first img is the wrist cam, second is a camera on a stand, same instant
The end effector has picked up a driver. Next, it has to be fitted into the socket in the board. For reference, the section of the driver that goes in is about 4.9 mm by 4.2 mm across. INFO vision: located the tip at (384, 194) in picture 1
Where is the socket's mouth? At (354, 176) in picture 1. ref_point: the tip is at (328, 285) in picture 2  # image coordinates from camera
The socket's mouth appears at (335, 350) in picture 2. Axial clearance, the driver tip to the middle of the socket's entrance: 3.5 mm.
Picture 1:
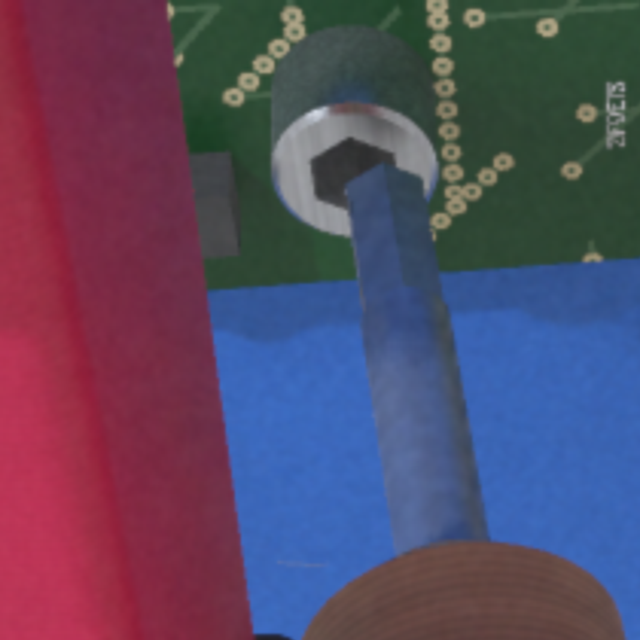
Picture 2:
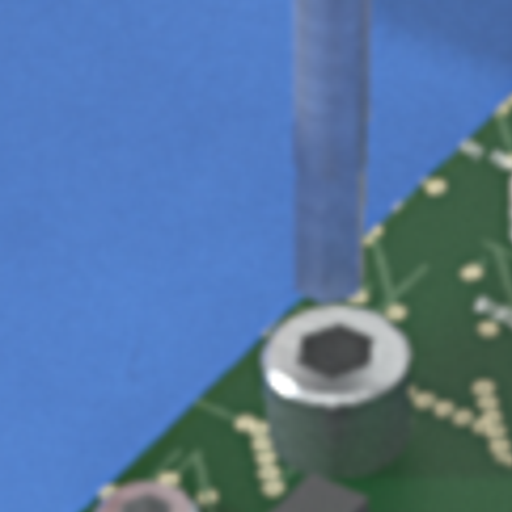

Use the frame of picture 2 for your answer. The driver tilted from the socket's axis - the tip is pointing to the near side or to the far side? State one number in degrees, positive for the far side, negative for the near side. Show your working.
Tip at (328, 285)
20 mm back along its center line: (332, 30)
If it were straight, that would be at (315, 45)
The difference has a component of 14.7 px to the far side
At about 9.89 px/mm, that's 14.7 / 9.89 = 1.5 mm
Its back end leans asin(1.5 / 20) = 4° that way, so its tip points to the near side
Answer: -4

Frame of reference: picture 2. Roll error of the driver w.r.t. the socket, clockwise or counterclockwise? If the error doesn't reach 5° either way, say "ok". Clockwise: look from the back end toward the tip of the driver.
ok

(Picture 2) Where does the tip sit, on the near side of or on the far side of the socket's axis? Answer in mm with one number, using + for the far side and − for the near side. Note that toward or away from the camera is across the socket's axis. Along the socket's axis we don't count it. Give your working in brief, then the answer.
Picture 2: tip at (328, 285), socket at (335, 350)
Picture 1: tip at (384, 194), socket at (354, 176)
Let g be the gap along the axis, d the offset away from picture 2's camera, and s the offset to the right in picture 2
s ≈ -0.2 mm
In picture 2 it looks 4.2 mm out along the axis: 0.75 g + 0.66 d = 4.2
In picture 1 it looks 0.9 mm out along the axis: 0.65 g - 0.51 d + 0.56 s = 0.9
Solving: g = 3.5 mm, d = 2.4 mm
Answer: 2.4

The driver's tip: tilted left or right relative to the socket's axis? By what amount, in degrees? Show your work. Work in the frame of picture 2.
Tip at (328, 285)
20 mm back along its center line: (332, 30)
If it were straight, that would be at (315, 45)
The difference has a component of 17.3 px right
At about 15.79 px/mm, that's 17.3 / 15.79 = 1.1 mm
Its back end leans asin(1.1 / 20) = 3° that way, so its tip points left
Answer: left, 3°
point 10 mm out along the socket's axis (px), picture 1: (357, 302)
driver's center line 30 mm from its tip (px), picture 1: (452, 607)
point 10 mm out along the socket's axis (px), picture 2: (329, 232)
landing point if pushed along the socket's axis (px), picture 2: (331, 326)
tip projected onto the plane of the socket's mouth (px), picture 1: (383, 151)

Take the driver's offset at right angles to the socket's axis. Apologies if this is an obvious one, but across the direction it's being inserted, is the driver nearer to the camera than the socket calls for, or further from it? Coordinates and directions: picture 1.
nearer
